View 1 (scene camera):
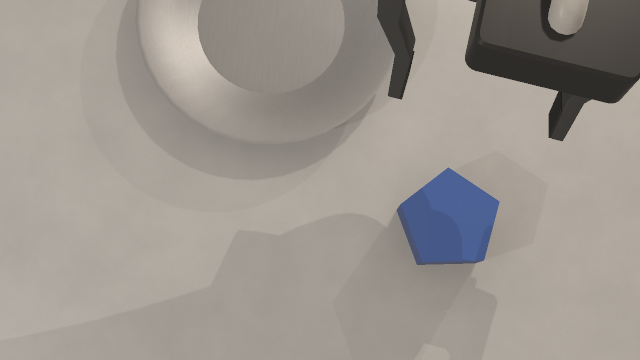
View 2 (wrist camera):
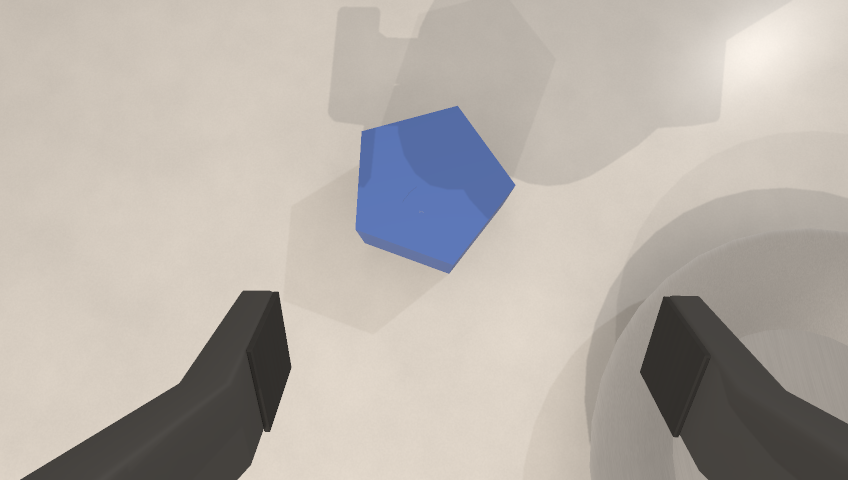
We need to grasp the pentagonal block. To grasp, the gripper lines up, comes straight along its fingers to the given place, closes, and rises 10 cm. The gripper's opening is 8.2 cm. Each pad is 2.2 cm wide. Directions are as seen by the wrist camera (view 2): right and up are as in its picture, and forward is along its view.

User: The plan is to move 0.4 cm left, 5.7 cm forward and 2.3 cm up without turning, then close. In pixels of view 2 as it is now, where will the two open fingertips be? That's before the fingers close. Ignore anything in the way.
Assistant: (320, 233) and (560, 236)

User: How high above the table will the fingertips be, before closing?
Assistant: 4.1 cm

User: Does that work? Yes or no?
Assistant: No
